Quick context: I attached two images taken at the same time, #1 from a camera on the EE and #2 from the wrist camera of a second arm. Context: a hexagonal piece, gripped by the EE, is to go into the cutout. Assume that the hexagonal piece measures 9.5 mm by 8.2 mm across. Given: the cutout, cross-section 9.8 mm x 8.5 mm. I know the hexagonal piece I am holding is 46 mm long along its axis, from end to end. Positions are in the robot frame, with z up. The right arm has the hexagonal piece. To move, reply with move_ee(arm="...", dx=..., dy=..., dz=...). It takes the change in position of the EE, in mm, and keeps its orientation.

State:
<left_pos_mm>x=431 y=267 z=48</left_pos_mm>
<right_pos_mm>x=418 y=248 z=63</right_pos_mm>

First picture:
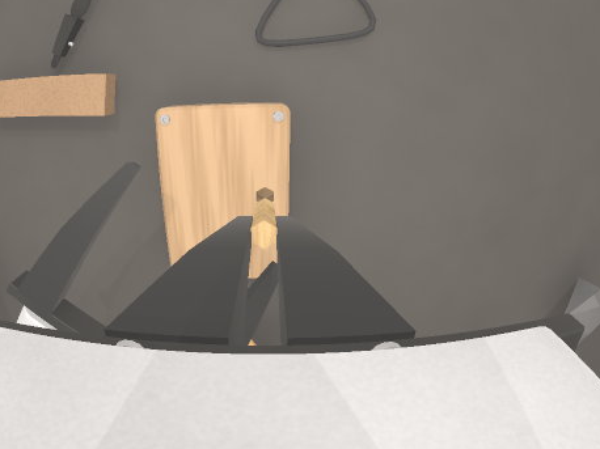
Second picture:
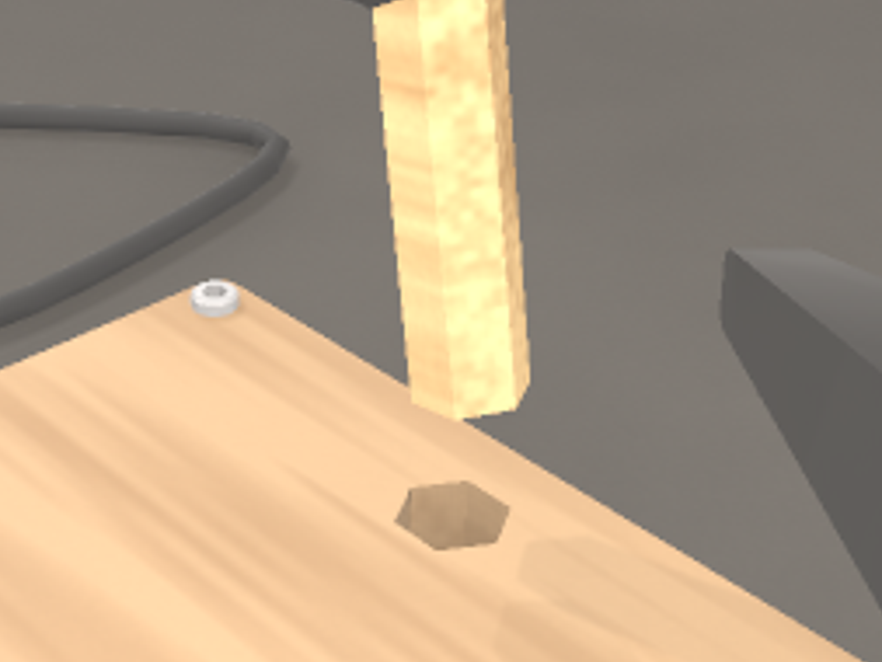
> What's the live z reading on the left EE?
48
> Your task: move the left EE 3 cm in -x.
move_ee(arm="left", dx=-30, dy=0, dz=0)
